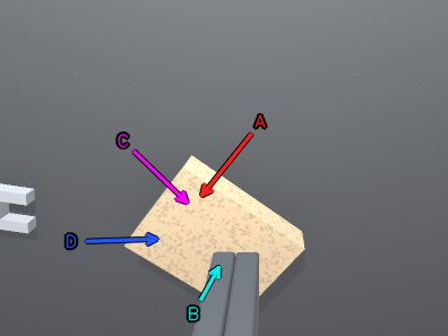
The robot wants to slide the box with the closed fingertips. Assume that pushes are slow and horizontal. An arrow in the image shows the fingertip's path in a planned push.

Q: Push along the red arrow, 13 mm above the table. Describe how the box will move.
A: It slides, and turns counterclockwise by about 15° (seen from above).

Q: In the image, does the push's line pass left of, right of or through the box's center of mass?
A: Left of it

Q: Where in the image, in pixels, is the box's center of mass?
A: (217, 238)

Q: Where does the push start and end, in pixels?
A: From (251, 134) to (202, 195)
